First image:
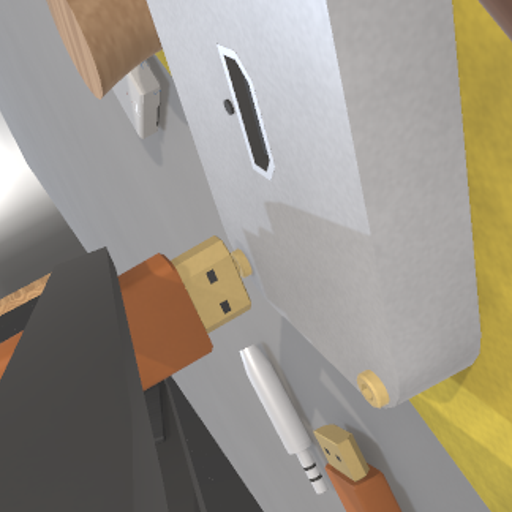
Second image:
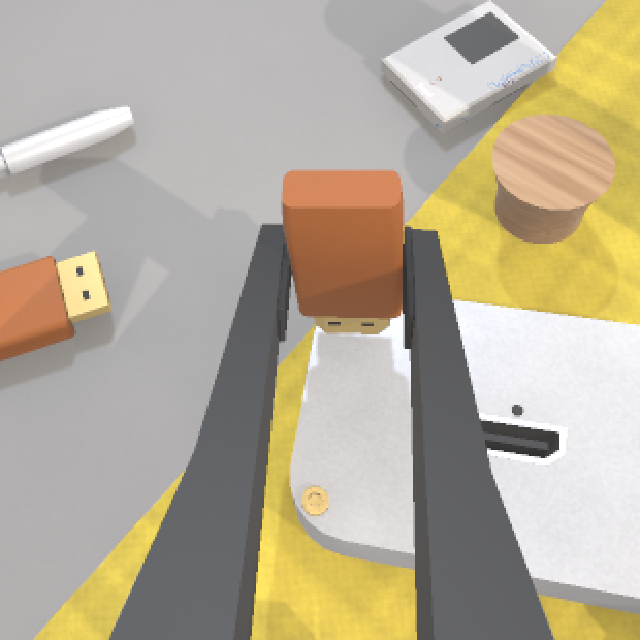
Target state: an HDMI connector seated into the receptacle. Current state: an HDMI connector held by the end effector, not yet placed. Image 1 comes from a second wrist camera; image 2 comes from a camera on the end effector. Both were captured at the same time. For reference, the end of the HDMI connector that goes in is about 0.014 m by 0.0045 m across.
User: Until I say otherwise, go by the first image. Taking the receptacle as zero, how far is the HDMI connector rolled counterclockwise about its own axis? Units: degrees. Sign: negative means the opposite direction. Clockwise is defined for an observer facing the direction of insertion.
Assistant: 7
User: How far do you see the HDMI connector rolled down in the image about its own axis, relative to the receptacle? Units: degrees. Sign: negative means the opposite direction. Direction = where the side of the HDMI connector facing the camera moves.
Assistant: -7
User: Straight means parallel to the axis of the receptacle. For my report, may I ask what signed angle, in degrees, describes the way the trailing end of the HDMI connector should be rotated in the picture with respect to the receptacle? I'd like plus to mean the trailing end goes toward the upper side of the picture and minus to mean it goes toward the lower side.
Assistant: +2°
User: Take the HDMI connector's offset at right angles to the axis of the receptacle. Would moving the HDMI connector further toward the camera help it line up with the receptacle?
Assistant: Yes
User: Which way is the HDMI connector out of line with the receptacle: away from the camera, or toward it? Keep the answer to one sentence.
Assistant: It is out of line away from the camera.
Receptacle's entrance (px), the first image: (249, 117)
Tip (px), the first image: (236, 274)
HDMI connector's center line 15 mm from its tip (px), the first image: (156, 319)
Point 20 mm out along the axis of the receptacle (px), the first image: (101, 195)
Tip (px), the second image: (352, 323)
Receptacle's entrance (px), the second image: (515, 439)
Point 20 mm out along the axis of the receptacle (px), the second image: (533, 396)
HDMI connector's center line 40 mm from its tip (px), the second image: (342, 207)
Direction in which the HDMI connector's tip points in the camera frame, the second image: [0.15, 0.55, 0.82]
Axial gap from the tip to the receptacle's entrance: 3.2 mm
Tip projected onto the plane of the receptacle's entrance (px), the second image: (352, 330)
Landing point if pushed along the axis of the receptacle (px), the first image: (253, 264)
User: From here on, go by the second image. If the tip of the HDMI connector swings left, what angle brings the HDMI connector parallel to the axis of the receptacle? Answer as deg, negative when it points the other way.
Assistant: 2
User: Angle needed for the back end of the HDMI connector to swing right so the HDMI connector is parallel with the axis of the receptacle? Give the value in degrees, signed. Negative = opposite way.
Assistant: 2
